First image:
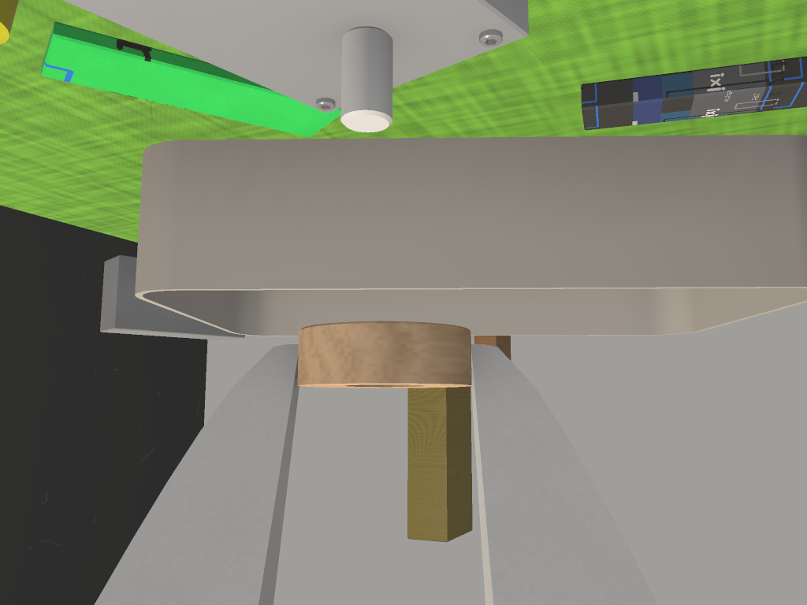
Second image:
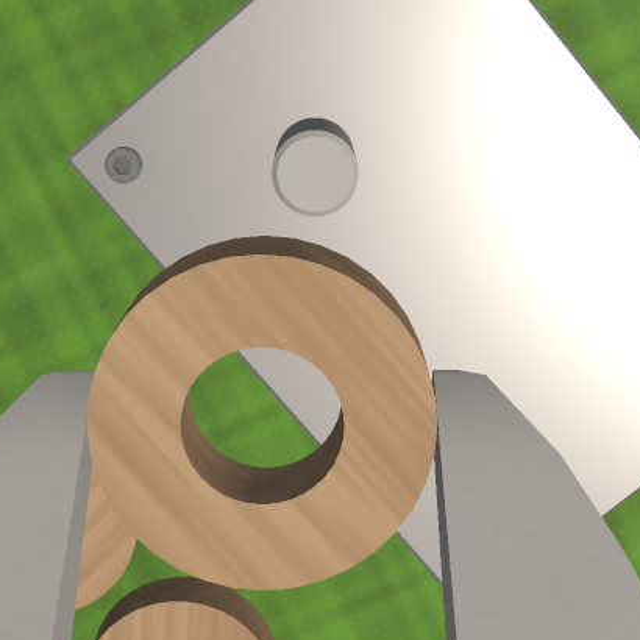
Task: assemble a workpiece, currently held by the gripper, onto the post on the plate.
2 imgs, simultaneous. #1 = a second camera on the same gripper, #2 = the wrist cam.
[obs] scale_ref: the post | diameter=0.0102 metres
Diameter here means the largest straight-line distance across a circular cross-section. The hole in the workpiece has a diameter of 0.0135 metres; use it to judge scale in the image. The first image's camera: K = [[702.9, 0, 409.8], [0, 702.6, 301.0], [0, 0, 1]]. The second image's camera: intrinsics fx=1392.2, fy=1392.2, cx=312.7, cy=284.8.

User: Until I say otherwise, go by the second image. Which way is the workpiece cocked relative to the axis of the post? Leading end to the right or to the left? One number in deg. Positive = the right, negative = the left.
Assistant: 0

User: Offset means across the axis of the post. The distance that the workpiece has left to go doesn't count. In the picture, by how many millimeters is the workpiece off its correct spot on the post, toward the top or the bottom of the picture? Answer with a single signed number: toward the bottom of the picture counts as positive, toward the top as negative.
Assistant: +14.3 mm
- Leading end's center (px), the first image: [385, 331]
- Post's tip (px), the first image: [366, 123]
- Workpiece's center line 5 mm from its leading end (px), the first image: [385, 360]
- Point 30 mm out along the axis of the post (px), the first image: [365, 272]
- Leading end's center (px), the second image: [265, 395]
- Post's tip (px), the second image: [315, 174]
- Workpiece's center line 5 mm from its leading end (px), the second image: [264, 411]
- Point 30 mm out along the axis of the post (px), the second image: [315, 213]
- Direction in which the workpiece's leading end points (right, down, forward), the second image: [0.00, -0.20, 0.98]
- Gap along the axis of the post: 42.8 mm
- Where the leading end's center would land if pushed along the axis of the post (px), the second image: [277, 294]
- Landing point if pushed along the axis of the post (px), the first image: [386, 91]
